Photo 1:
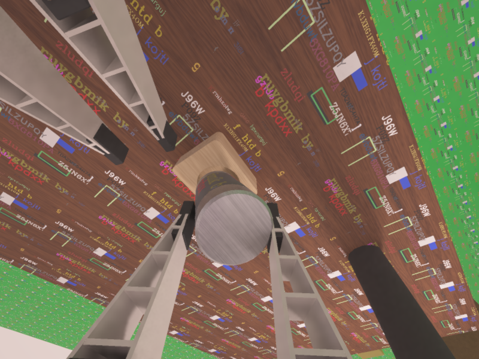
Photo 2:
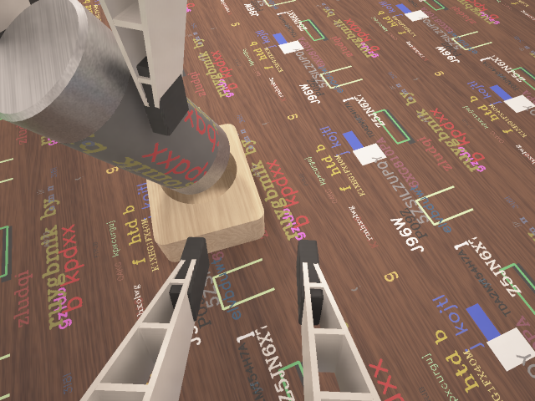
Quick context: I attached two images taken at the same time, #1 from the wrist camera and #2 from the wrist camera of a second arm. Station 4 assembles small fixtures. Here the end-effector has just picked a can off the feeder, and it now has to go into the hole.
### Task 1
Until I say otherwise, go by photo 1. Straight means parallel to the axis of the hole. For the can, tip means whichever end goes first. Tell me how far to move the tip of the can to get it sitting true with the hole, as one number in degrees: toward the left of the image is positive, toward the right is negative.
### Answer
-9°

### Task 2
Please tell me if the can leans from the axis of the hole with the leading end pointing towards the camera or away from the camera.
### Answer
away

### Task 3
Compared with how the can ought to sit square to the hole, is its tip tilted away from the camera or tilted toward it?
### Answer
Away from the camera

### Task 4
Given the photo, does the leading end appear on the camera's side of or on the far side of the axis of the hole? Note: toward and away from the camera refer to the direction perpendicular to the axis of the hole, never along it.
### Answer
far side

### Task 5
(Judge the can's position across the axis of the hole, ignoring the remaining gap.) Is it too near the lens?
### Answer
No
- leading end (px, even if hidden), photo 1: (217, 192)
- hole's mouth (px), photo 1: (218, 185)
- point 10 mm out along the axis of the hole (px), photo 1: (217, 189)
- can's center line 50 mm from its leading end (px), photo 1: (223, 203)
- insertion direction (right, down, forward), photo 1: [0.04, -0.53, 0.85]
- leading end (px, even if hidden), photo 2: (196, 157)
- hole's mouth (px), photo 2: (198, 170)
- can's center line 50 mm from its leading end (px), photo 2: (144, 125)
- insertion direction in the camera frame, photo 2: [0.01, 0.53, 0.85]
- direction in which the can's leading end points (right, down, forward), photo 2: [0.36, 0.23, 0.91]
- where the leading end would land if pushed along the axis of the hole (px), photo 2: (199, 167)
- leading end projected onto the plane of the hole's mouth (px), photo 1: (218, 187)

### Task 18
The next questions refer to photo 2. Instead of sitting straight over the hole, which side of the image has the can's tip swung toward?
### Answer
Right

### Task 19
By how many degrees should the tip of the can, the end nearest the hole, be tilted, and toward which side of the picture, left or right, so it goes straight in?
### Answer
25° to the left

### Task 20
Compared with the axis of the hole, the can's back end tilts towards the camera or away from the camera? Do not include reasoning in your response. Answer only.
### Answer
towards

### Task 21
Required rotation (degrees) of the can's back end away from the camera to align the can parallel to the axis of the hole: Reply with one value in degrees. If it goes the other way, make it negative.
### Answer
9
